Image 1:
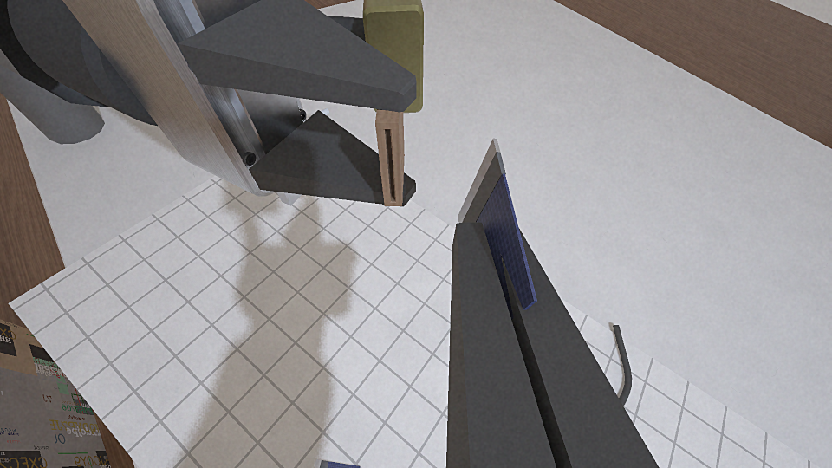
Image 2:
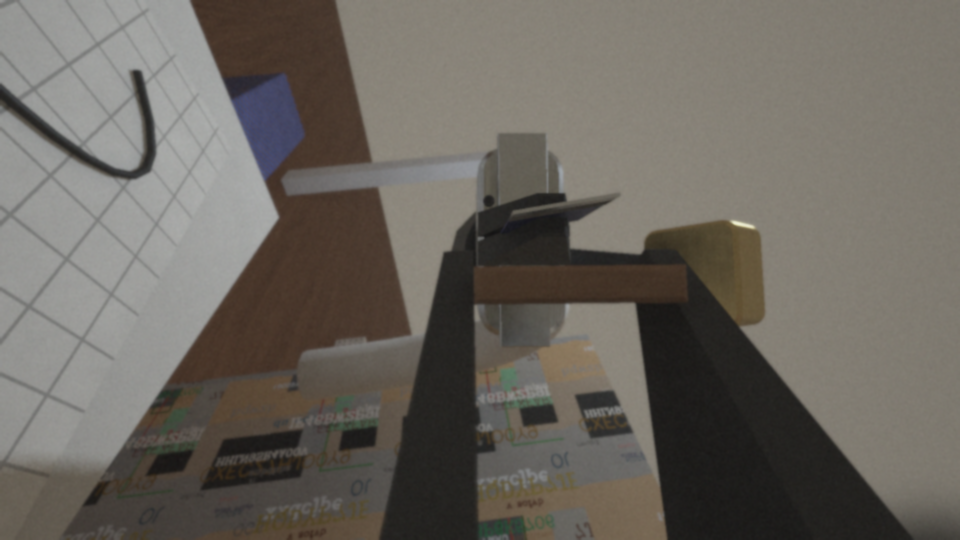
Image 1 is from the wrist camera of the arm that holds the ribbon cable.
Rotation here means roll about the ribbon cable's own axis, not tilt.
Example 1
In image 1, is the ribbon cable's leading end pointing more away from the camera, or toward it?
Away
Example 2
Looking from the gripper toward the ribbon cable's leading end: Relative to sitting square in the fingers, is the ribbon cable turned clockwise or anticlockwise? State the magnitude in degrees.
10° clockwise
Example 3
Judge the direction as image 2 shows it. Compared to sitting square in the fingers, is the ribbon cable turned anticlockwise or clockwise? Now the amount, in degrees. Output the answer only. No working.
10° anticlockwise
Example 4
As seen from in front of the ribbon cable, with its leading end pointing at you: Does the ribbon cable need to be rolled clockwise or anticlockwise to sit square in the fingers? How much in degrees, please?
10° clockwise
